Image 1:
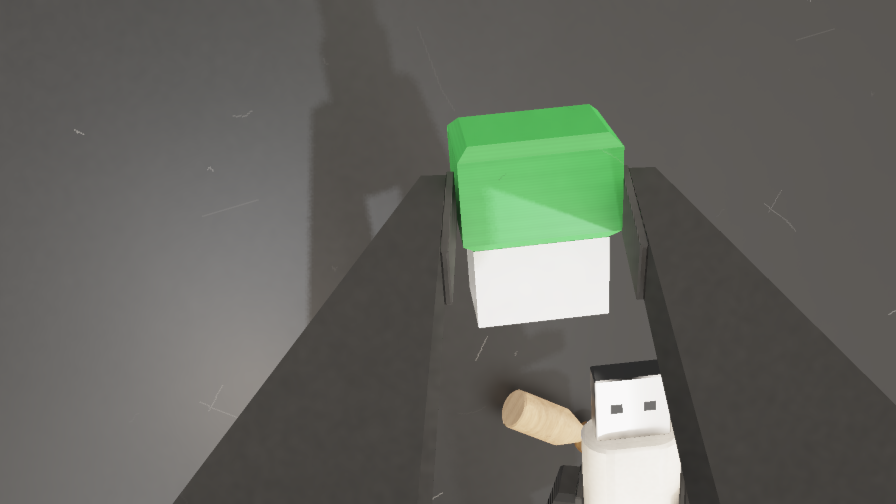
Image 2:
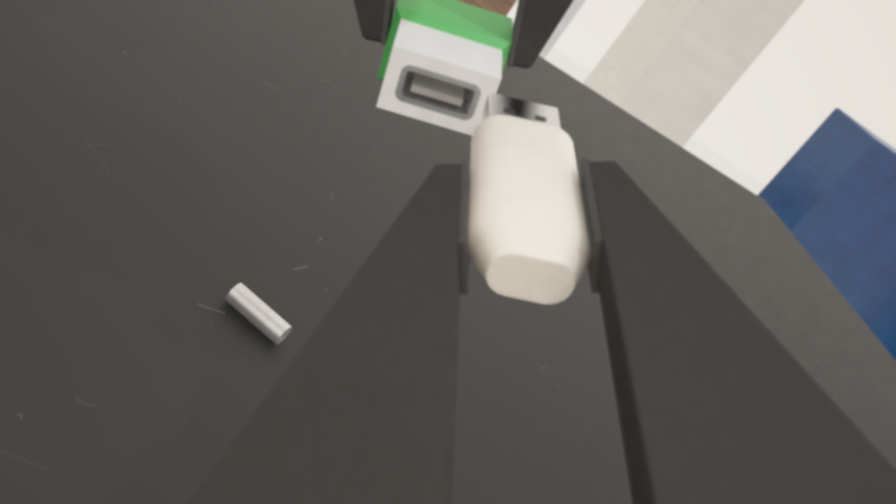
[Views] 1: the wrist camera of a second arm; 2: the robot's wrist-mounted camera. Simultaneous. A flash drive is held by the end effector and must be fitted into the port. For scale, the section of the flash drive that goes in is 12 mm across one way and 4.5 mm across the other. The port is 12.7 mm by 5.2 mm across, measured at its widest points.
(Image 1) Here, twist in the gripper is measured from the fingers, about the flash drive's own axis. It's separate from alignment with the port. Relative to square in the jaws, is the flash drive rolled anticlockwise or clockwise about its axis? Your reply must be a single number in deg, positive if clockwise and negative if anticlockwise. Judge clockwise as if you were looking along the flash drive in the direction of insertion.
16
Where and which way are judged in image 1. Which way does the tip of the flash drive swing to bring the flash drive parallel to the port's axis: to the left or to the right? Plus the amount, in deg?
right, 2 degrees
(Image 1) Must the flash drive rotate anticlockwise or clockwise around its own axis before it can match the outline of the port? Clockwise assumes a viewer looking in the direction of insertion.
clockwise
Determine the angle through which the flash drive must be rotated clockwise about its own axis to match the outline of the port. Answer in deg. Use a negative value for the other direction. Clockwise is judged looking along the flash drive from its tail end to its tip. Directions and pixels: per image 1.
3
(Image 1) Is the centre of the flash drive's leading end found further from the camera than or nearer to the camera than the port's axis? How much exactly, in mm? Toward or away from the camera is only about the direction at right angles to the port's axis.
nearer, 3.2 mm
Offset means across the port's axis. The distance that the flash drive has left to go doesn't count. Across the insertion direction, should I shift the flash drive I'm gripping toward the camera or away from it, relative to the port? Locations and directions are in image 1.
I should shift it away from the camera.
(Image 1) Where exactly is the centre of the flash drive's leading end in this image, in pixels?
[630, 369]
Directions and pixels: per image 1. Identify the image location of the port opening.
[536, 299]
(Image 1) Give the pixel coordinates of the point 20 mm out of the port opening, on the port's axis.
[540, 401]
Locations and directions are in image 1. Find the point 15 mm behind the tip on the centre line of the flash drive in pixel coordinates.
[630, 443]
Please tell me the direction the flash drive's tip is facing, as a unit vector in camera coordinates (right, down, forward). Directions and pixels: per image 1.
[-0.10, -0.88, -0.47]
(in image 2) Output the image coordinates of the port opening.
[437, 93]
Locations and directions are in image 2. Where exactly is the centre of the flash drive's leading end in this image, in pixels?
[519, 111]
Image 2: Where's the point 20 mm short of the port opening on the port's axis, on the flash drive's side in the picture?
[428, 145]
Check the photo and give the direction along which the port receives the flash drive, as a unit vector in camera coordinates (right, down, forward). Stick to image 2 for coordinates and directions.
[0.06, -0.57, 0.82]
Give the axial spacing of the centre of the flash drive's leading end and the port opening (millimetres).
10.9 mm
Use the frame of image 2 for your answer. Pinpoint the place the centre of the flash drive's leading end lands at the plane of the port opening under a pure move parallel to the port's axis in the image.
[519, 84]
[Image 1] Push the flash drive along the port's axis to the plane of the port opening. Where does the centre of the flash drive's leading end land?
[631, 310]
